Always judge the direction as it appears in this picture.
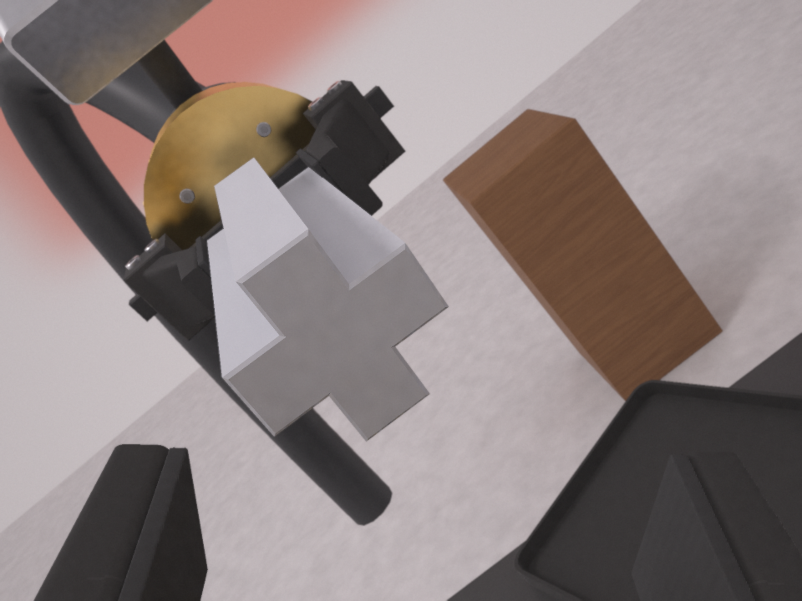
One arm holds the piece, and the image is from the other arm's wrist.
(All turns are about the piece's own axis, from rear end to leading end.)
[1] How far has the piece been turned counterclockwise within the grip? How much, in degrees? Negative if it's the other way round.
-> -5
